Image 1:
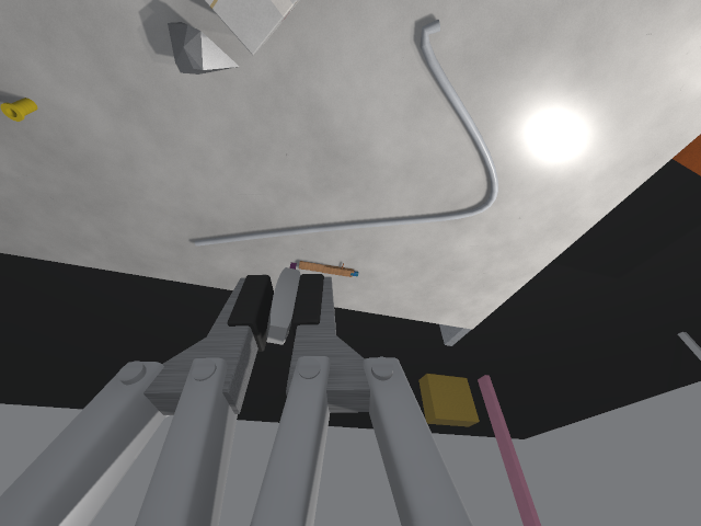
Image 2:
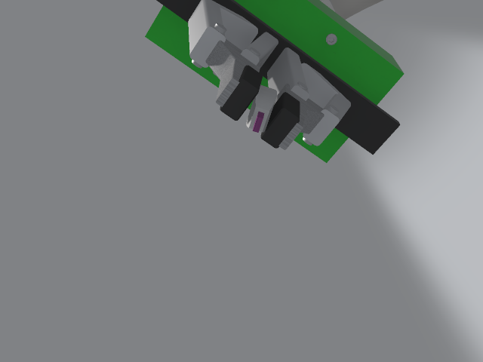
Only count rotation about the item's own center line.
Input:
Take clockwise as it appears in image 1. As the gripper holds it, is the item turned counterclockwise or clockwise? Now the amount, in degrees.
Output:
Clockwise, 18.0°
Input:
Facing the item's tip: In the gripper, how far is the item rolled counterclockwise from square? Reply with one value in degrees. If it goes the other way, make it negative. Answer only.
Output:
+18.0
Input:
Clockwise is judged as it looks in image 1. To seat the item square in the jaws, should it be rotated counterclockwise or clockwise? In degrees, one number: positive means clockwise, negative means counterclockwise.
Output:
-18.0
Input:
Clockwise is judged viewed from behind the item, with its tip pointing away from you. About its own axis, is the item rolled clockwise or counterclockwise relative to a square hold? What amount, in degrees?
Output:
Clockwise, 18.0°
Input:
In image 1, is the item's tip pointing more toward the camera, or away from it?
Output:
Away
